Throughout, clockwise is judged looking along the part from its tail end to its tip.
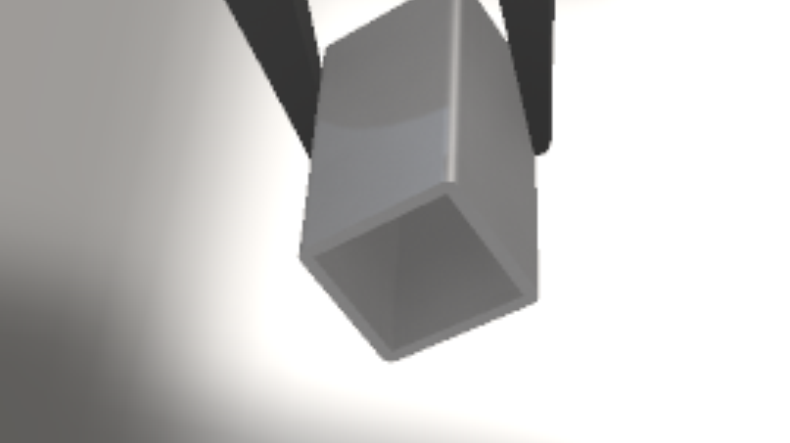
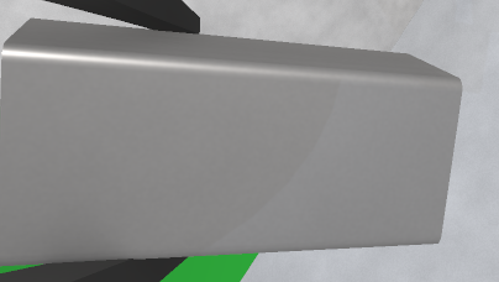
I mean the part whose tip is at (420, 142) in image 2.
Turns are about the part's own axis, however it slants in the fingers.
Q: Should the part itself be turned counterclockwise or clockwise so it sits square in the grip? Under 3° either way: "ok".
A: counterclockwise
